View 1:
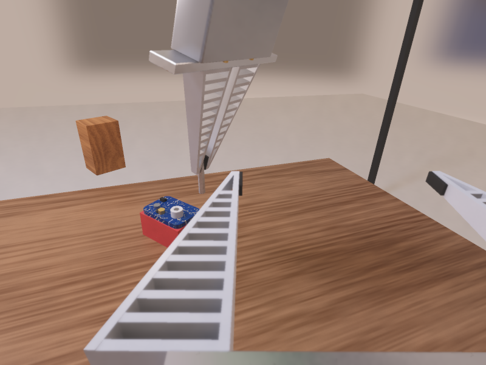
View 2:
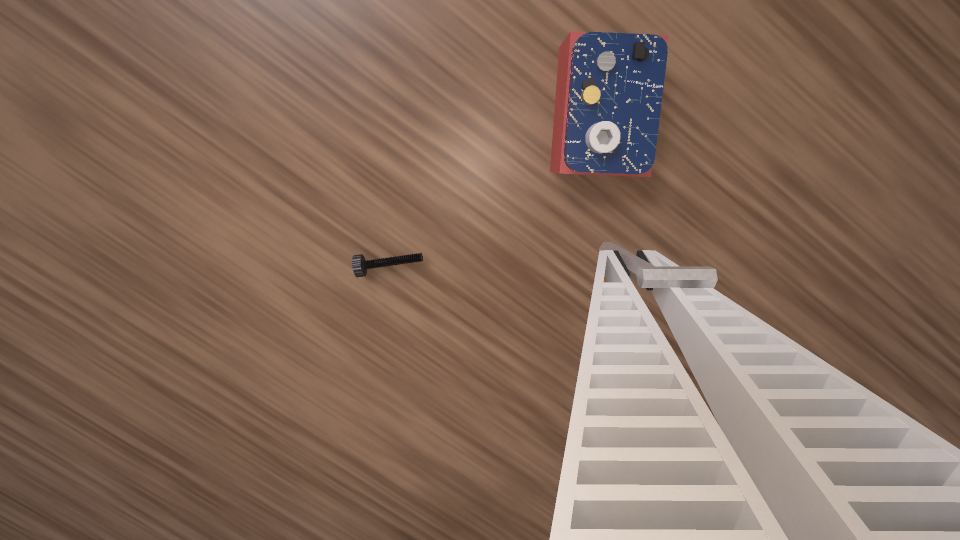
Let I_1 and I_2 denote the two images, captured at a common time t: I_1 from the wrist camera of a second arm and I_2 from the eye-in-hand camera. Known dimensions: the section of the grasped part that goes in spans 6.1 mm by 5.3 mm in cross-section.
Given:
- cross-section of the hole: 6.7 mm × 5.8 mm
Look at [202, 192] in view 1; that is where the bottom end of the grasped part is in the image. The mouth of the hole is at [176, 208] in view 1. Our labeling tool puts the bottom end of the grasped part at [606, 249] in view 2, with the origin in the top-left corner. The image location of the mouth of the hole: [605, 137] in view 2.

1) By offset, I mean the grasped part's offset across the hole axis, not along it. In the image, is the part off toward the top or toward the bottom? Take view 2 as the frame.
Bottom

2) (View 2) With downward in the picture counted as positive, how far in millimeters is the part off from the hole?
+41.2 mm
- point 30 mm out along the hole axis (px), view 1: [174, 184]
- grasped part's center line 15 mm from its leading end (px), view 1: [201, 178]
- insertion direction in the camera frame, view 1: [-0.03, 0.89, 0.45]
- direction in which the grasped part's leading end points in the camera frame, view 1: [-0.01, 0.90, 0.45]
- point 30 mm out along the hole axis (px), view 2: [626, 133]
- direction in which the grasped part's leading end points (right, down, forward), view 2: [0.01, -0.20, 0.98]
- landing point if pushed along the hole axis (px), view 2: [585, 234]
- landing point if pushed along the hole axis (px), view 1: [203, 224]

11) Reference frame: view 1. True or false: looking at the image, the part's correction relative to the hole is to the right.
False
